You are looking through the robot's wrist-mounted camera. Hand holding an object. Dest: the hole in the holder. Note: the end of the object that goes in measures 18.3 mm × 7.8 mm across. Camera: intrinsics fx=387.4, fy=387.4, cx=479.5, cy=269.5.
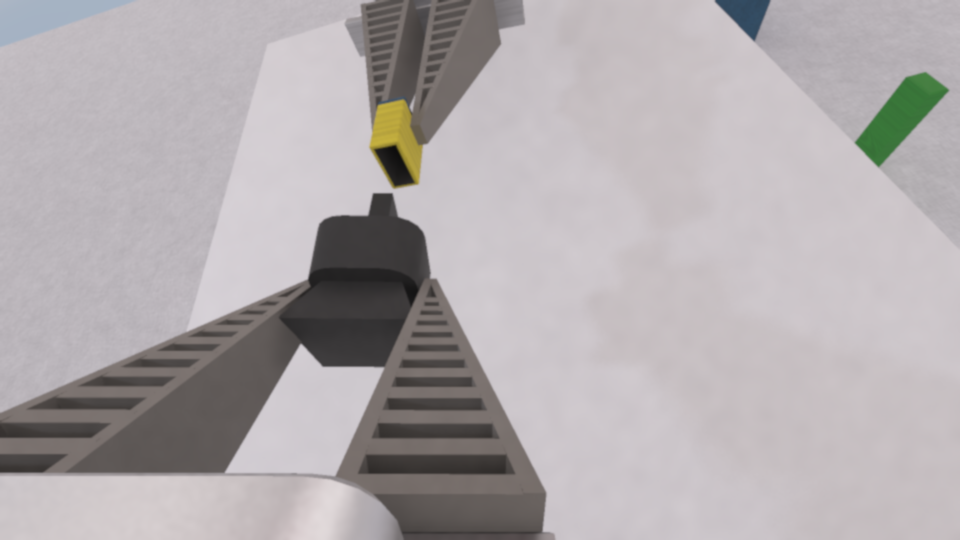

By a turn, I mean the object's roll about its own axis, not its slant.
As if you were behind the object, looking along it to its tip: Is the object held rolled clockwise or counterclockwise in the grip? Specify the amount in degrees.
1.1° clockwise
